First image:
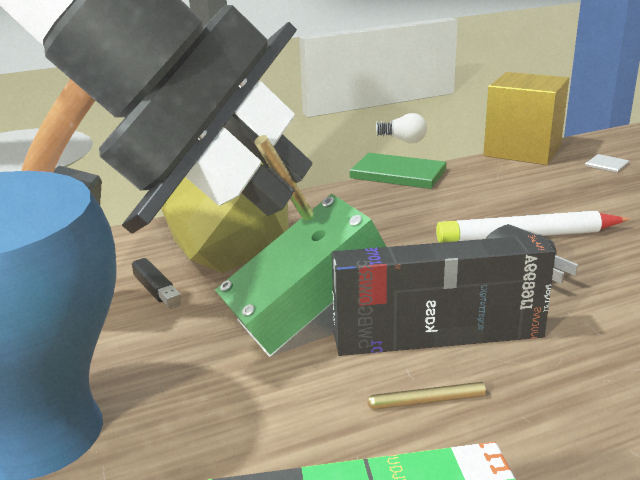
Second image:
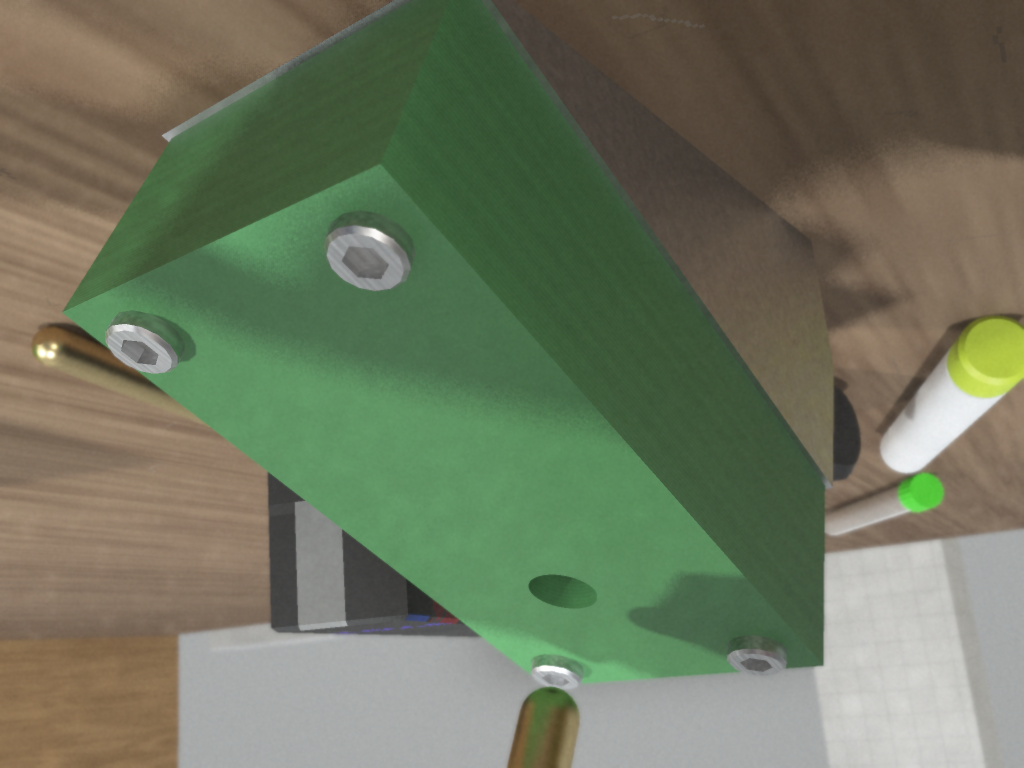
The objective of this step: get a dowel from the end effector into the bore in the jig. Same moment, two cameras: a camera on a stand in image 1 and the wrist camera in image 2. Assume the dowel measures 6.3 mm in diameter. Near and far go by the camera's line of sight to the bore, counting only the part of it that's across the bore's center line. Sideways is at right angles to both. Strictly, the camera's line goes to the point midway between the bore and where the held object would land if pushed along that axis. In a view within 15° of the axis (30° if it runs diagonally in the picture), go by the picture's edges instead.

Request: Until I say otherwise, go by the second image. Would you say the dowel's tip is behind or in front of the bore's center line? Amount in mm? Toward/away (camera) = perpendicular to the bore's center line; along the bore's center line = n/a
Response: Behind, 0.6 mm
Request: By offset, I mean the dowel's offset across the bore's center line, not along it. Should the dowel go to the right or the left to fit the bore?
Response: It should go to the left.
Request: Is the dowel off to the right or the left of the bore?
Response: It's off to the right.
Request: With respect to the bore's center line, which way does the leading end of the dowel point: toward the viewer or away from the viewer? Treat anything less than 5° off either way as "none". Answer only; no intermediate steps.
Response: none
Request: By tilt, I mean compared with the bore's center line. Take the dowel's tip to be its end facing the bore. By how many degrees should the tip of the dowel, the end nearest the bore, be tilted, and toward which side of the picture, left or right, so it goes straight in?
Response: 2° to the left
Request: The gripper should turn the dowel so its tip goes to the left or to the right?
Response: So the tip goes to the left.
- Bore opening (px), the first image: (318, 235)
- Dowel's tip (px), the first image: (310, 218)
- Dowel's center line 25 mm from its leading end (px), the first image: (287, 182)
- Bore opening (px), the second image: (562, 591)
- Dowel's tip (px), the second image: (555, 689)
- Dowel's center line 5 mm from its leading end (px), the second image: (545, 736)
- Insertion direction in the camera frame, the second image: [0.19, -0.78, 0.60]
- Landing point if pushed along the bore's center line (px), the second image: (571, 596)
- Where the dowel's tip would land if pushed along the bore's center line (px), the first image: (319, 233)
